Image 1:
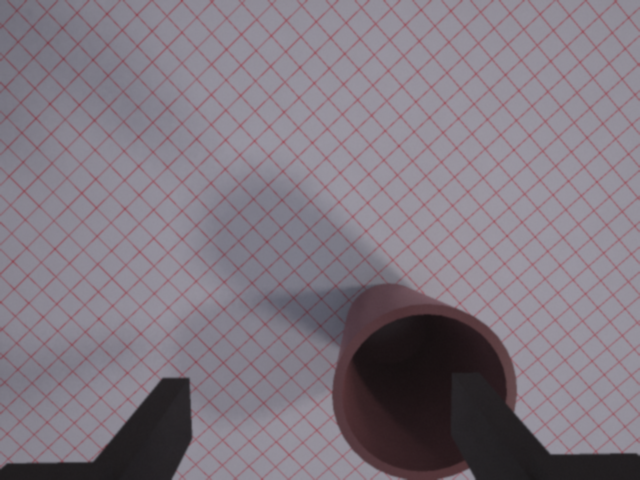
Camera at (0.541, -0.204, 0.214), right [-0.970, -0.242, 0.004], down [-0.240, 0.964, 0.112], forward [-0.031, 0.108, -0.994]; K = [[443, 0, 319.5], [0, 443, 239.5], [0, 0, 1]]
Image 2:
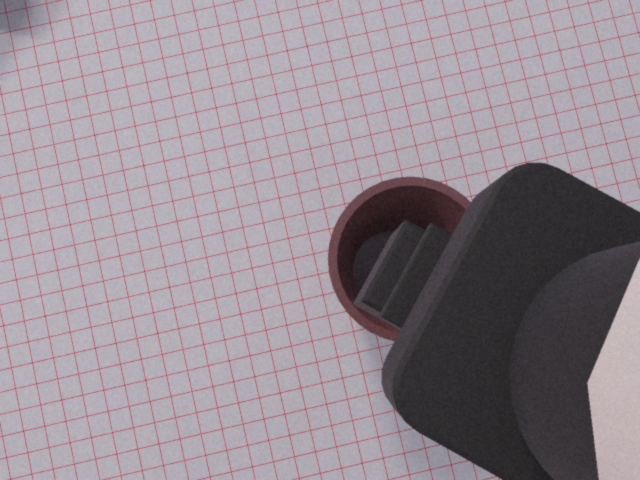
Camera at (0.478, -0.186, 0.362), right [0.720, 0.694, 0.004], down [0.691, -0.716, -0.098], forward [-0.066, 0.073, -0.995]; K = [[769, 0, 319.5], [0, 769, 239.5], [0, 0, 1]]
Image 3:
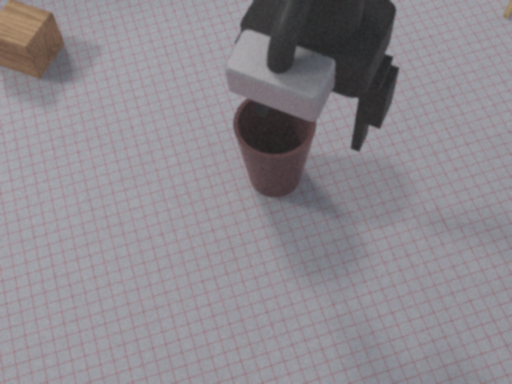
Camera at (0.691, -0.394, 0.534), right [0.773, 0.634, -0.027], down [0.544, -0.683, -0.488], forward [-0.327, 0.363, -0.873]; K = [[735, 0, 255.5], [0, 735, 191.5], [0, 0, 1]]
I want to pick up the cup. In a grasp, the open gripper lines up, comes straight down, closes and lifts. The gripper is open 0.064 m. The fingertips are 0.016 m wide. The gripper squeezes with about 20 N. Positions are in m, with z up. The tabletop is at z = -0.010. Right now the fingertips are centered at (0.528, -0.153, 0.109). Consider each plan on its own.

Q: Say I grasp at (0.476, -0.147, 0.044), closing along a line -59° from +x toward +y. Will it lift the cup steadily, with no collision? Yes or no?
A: No

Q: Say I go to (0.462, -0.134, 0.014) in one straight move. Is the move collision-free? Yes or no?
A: No

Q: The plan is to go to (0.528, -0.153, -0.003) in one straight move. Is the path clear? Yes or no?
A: No

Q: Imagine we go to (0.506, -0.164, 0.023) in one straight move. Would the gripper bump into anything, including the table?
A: Yes.
